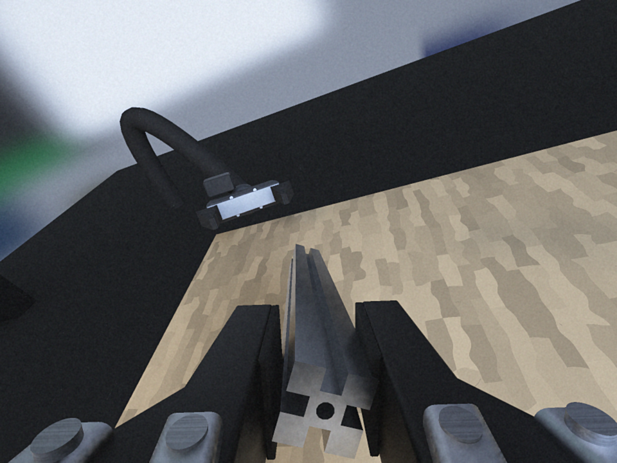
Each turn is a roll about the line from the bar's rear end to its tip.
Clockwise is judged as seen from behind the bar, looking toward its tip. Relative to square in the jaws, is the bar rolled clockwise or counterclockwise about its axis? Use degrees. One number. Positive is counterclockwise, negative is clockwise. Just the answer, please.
-17.7
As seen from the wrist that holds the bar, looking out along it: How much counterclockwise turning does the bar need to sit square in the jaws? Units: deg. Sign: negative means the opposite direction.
17.7
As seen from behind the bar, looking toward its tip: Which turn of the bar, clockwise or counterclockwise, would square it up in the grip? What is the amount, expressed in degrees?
counterclockwise, 17.7 degrees
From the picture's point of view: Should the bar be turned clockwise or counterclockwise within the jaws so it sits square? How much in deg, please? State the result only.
counterclockwise, 17.7 degrees
